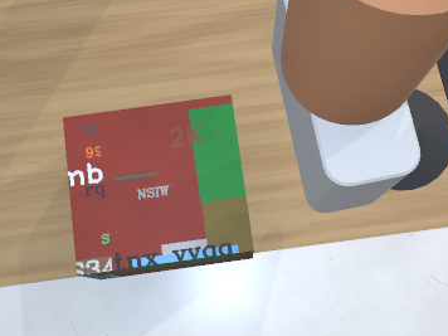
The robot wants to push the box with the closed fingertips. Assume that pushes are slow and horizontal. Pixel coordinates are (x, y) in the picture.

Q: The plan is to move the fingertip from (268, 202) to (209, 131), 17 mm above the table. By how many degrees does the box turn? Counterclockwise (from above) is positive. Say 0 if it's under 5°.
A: 21
